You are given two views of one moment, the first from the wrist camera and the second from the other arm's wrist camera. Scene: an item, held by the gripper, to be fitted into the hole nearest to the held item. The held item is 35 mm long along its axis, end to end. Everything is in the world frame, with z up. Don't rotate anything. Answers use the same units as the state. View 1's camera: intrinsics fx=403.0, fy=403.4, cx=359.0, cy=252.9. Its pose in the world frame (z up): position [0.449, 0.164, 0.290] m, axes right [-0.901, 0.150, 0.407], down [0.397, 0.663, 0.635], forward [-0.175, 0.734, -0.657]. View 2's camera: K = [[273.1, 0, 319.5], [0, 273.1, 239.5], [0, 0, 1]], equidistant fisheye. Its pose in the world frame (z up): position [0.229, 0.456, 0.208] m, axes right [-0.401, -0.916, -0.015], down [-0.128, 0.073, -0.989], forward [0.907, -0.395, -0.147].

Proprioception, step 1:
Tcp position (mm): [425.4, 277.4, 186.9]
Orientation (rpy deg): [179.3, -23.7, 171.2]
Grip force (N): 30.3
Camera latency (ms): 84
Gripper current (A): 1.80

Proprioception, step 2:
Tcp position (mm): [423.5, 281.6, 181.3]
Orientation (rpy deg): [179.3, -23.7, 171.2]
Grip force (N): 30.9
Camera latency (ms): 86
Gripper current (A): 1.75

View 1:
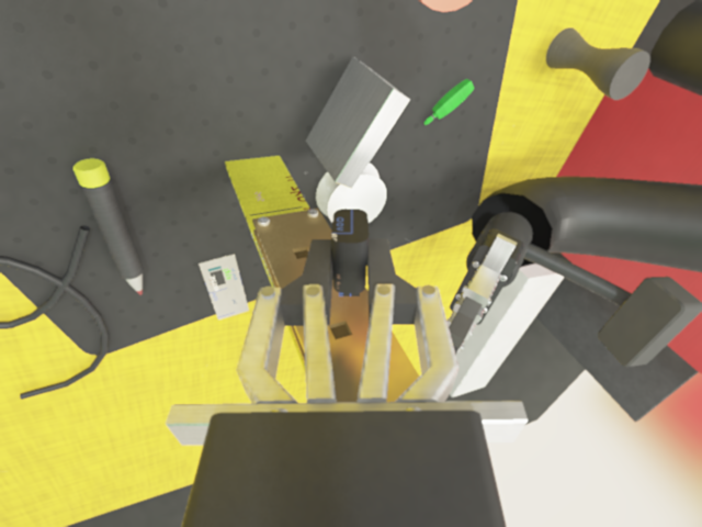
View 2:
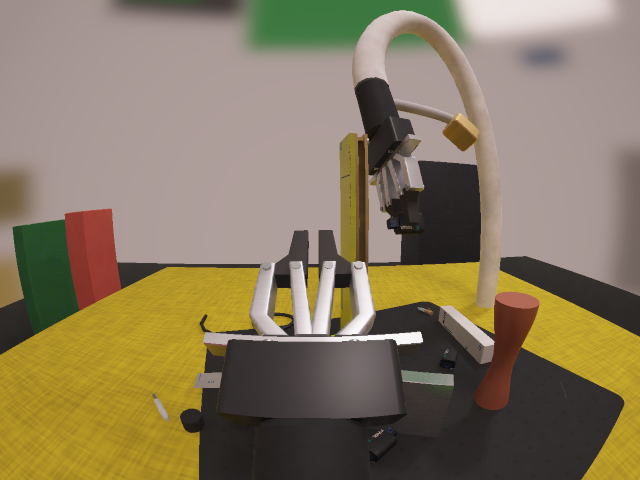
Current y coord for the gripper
281.6

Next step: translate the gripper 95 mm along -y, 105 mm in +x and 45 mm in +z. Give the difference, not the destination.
[105.0, -95.0, 45.0]

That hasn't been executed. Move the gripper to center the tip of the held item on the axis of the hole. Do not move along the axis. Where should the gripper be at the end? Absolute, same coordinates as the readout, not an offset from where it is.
[425.7, 281.0, 182.1]
